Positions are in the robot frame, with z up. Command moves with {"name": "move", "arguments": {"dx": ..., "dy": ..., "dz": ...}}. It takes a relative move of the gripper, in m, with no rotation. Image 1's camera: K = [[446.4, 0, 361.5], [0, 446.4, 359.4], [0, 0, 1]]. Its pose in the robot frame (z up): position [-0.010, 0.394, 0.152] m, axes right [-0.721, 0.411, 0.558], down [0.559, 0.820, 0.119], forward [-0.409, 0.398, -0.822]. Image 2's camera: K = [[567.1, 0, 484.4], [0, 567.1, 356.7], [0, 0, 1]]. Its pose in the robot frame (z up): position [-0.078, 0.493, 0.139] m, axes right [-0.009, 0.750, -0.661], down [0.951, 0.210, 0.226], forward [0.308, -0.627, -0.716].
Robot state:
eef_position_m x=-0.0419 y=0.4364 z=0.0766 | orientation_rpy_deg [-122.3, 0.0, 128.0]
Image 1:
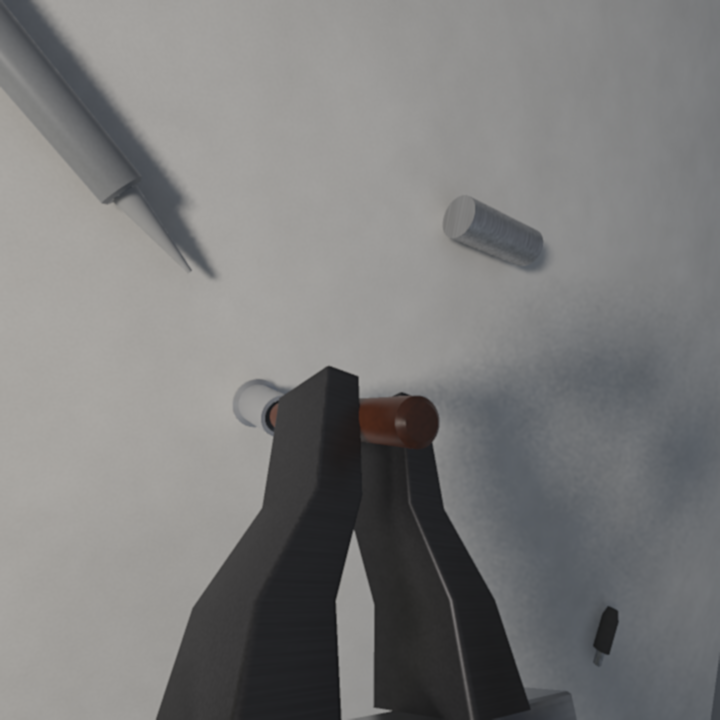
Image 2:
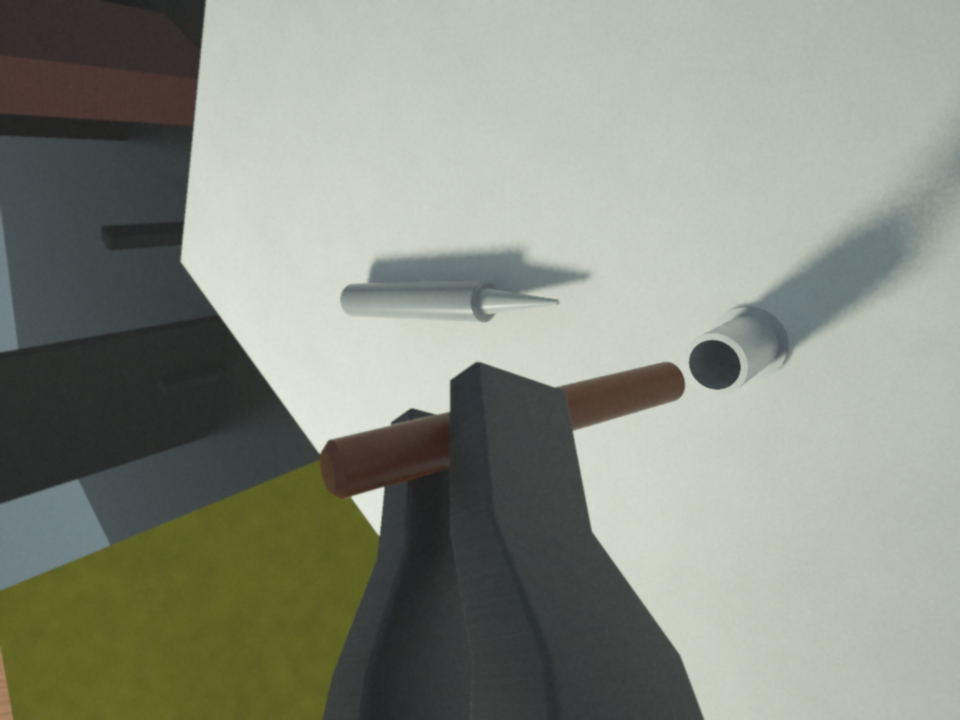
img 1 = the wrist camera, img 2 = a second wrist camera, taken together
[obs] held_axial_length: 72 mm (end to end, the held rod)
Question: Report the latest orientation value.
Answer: [-122.3, 0.0, 128.0]
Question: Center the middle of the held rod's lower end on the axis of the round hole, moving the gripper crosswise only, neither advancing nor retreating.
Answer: {"name": "move", "arguments": {"dx": -0.0019, "dy": 0.0045, "dz": 0.0000}}
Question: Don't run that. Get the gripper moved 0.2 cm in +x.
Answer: {"name": "move", "arguments": {"dx": 0.0020, "dy": 0.0000, "dz": 0.0000}}
